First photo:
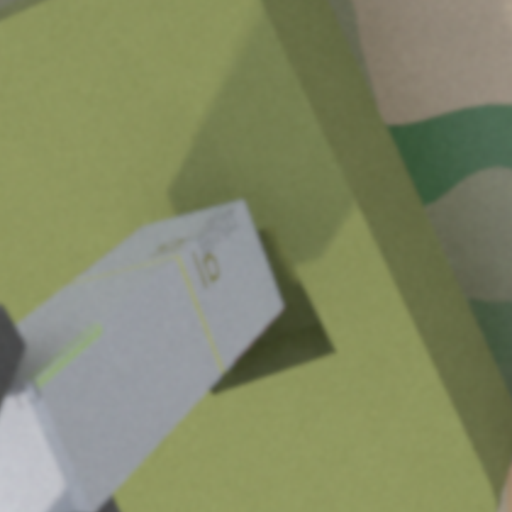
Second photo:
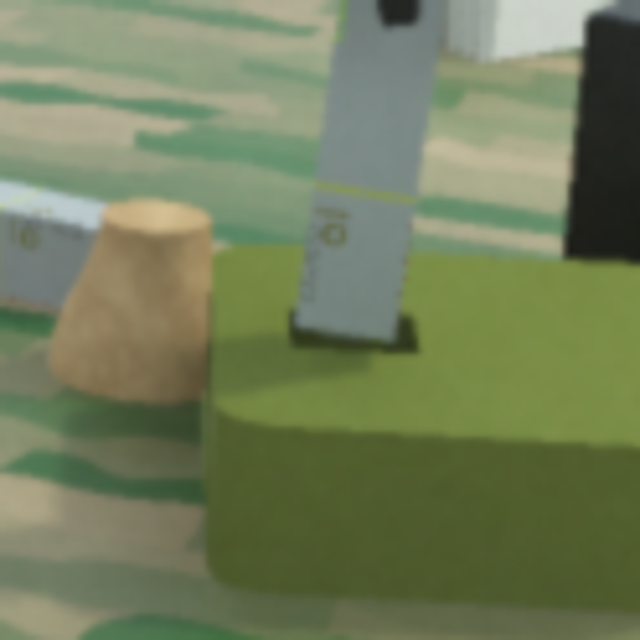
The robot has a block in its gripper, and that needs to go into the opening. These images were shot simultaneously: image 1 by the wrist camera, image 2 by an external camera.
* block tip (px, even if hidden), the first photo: (215, 264)
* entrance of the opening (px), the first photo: (242, 312)
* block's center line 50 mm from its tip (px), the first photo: (26, 438)
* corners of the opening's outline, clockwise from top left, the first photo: (146, 272), (273, 224), (337, 352), (212, 395)
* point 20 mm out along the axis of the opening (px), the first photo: (196, 381)
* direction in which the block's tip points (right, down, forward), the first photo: [0.27, -0.40, 0.88]
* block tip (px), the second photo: (346, 321)
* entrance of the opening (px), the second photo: (353, 331)
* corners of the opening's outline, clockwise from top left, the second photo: (288, 308), (413, 315), (420, 354), (291, 347)
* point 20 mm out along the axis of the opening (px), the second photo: (363, 193)
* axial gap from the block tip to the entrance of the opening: 3.8 mm
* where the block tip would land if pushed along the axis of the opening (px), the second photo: (344, 347)
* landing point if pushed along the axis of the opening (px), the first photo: (224, 253)
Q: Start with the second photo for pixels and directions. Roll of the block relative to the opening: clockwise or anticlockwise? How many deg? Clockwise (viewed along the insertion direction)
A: clockwise, 5 degrees
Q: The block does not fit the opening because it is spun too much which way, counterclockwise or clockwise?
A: clockwise
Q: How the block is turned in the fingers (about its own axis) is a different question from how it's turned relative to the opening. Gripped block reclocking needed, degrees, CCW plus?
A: +5°
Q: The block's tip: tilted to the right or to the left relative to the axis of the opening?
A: left
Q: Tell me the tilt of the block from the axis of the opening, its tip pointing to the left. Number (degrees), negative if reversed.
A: +4
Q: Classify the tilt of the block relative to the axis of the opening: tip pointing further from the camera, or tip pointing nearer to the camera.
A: further
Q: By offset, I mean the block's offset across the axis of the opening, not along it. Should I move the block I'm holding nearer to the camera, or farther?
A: I should move it farther.
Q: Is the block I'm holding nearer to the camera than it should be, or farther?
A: It's nearer than it should be.
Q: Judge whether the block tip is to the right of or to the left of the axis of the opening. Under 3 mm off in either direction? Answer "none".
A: none
